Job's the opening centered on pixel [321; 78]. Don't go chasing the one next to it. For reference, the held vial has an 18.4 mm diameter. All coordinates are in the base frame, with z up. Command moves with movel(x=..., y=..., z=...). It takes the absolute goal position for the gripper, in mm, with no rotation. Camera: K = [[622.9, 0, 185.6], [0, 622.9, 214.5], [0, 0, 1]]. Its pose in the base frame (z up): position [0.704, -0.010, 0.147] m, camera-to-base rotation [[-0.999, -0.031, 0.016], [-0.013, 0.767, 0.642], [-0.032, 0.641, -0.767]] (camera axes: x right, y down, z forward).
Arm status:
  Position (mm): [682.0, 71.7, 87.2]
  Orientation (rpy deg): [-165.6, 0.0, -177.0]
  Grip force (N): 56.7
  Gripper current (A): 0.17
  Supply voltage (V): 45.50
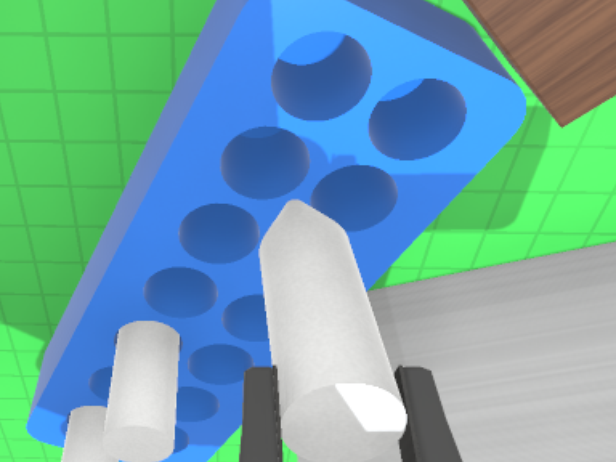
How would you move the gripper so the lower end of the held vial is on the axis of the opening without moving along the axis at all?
movel(x=679.6, y=42.7, z=87.2)
